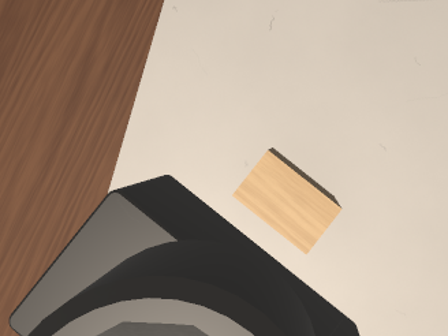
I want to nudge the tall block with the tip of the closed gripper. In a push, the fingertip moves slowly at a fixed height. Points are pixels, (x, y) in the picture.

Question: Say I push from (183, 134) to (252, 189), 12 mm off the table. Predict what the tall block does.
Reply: It slides, and turns counterclockwise by about 30° (seen from above).
